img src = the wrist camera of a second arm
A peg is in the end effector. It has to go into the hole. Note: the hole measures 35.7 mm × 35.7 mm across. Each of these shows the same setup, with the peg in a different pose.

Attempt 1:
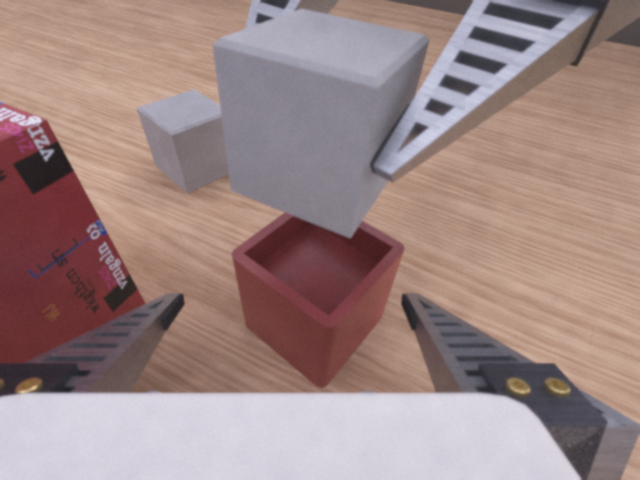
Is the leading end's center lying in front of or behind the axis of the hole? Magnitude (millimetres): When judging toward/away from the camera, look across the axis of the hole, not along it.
3.9 mm behind
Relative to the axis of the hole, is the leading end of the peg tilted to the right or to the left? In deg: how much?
1° left
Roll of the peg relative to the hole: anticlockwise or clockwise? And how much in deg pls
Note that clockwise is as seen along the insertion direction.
12° anticlockwise
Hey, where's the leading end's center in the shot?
(318, 182)

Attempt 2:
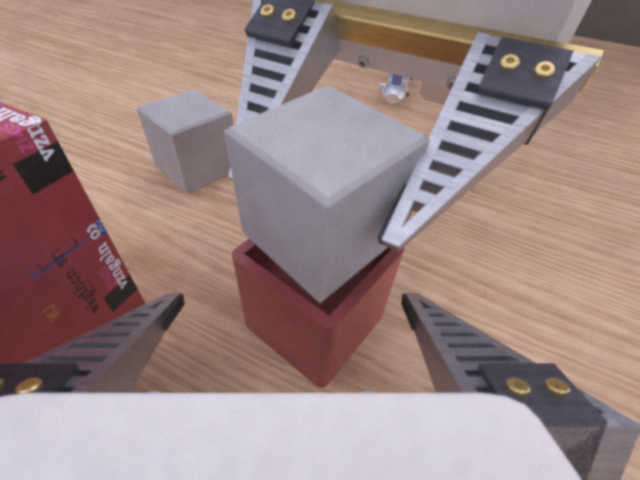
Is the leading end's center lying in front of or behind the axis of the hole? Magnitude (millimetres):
0.0 mm
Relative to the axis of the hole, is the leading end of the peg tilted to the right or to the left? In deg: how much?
0°
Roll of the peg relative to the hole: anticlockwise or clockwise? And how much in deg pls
7° clockwise
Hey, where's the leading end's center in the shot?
(320, 237)

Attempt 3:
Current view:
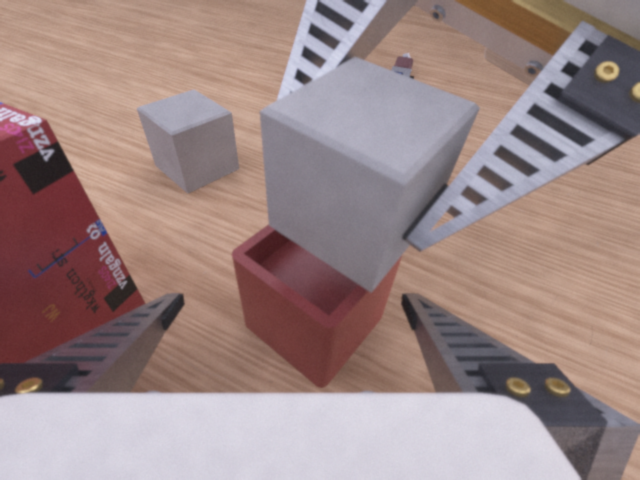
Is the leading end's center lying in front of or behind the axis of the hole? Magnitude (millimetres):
0.9 mm in front
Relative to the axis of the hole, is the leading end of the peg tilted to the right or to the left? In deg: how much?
1° left
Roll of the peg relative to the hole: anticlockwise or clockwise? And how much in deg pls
1° anticlockwise
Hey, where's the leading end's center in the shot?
(352, 223)

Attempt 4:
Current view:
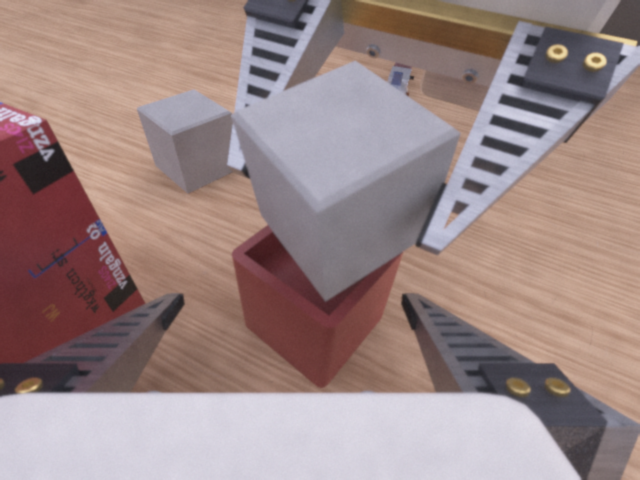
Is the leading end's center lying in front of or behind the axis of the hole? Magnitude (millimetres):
2.5 mm in front
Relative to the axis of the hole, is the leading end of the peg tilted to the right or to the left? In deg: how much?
5° right
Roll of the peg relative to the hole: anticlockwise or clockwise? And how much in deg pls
17° clockwise
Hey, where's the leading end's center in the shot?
(341, 227)

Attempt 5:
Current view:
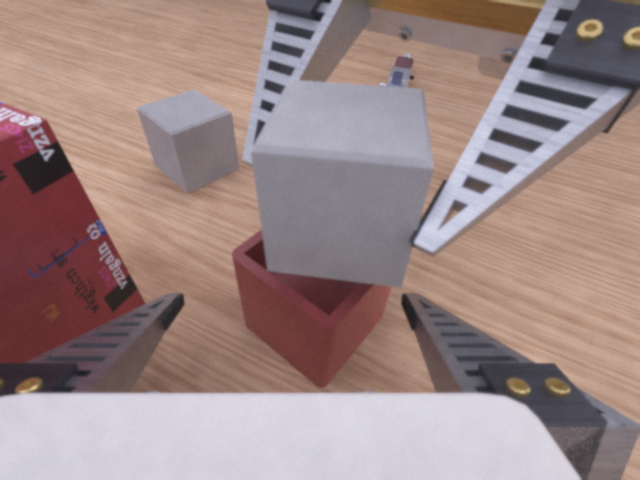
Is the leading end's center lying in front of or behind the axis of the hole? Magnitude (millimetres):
4.5 mm in front
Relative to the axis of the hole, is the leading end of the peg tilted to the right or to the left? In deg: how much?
3° right
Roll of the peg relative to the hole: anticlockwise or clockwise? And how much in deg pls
30° anticlockwise
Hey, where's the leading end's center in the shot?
(340, 236)

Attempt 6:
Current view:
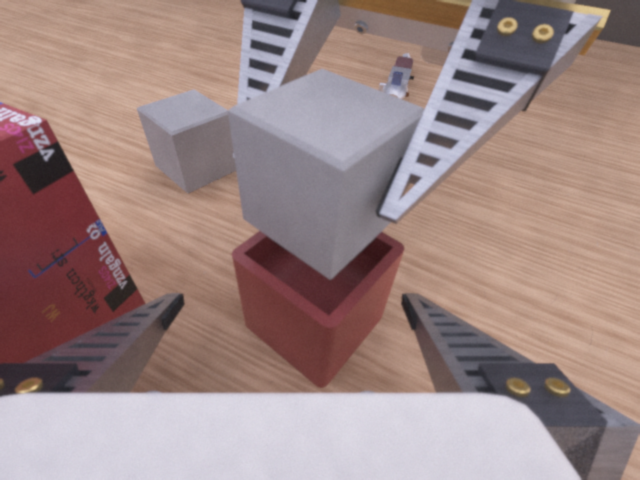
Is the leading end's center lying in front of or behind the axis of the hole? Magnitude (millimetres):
4.8 mm behind
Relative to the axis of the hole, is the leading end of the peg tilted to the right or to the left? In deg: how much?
0°
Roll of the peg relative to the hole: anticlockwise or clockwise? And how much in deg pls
1° clockwise
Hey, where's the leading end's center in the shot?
(322, 220)

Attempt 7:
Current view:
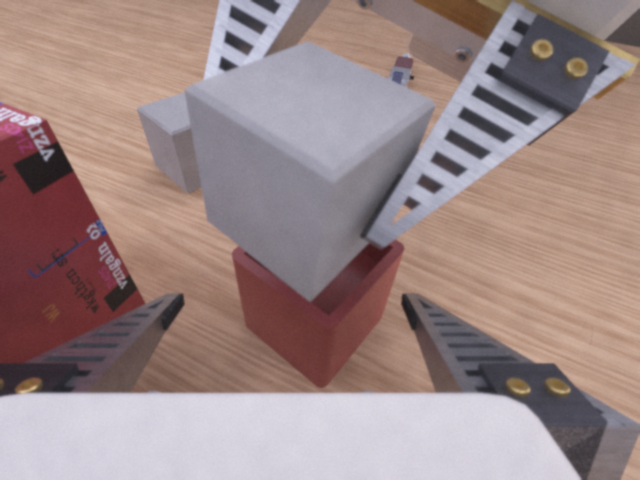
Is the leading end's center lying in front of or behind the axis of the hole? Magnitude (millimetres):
8.7 mm in front
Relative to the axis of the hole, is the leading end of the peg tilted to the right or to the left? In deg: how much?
4° left
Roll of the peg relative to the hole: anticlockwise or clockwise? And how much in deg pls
0°
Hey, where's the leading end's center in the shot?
(301, 224)

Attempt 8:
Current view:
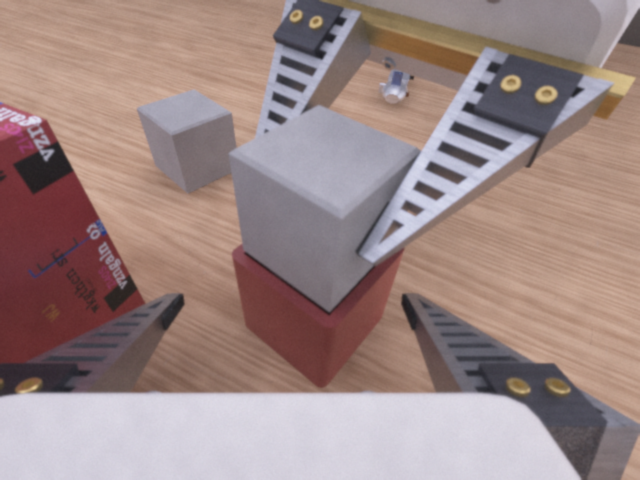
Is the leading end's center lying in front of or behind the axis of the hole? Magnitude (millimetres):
0.0 mm
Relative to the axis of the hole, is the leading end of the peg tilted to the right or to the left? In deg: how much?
0°
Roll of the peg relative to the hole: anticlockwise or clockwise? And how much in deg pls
0°
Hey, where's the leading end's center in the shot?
(320, 249)
